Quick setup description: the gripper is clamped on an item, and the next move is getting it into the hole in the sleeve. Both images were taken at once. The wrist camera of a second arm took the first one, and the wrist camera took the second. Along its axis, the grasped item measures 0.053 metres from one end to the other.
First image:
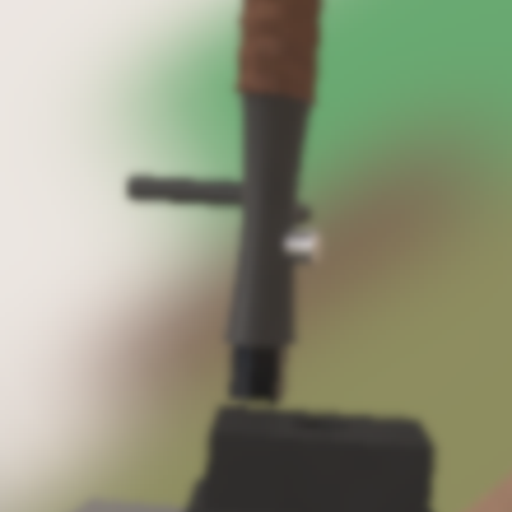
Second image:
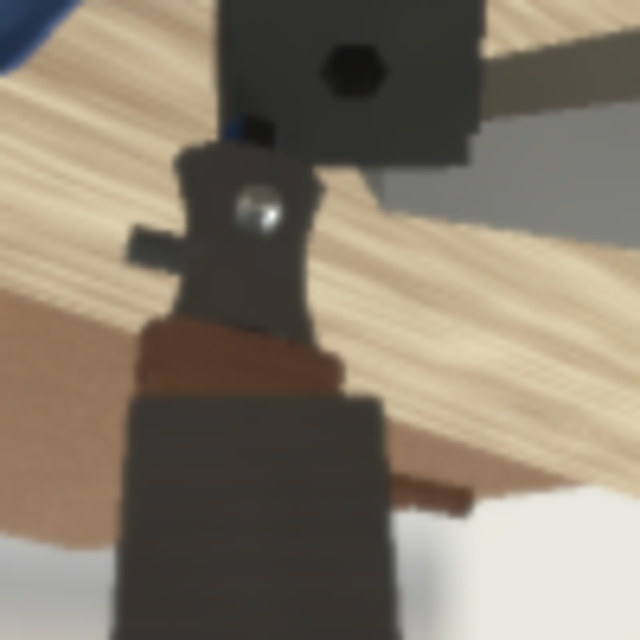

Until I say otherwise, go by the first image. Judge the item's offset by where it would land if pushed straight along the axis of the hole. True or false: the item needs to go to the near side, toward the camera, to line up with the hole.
True
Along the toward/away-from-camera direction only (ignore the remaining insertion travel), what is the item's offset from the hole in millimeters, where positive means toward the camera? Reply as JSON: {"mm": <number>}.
{"mm": -8}
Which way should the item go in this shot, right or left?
It should go right.
